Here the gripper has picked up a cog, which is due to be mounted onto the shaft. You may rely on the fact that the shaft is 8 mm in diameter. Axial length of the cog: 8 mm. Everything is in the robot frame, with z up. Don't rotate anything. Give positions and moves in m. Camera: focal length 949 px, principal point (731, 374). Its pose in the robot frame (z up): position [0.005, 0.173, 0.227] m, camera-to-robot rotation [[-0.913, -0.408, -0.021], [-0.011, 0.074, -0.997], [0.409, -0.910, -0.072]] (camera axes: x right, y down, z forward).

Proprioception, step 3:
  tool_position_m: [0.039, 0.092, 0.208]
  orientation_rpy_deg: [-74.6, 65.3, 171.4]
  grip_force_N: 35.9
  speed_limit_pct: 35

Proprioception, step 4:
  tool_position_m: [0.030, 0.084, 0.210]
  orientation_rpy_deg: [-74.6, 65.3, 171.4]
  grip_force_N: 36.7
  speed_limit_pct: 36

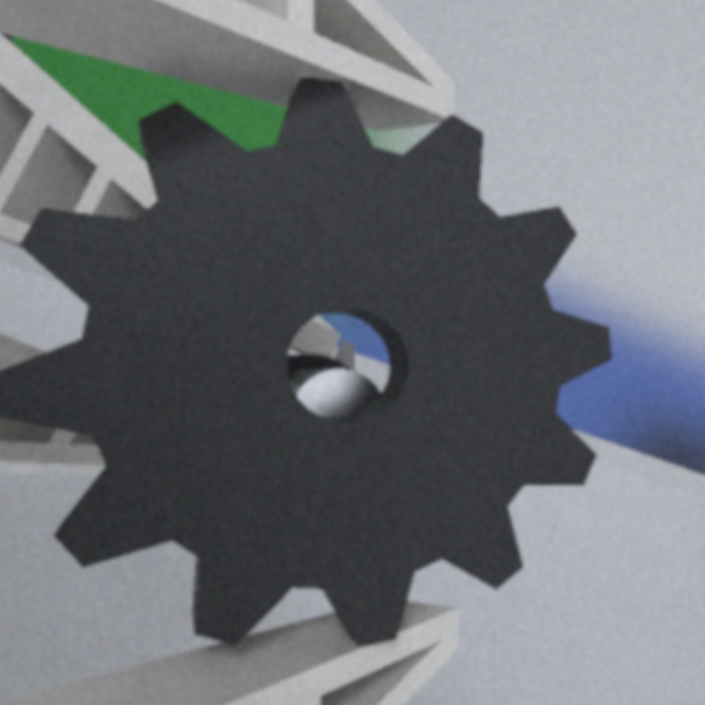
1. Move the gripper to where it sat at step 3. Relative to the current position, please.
[0.009, 0.008, -0.002]
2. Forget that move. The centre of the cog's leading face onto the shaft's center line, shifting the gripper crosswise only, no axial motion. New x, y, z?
[0.027, 0.084, 0.206]
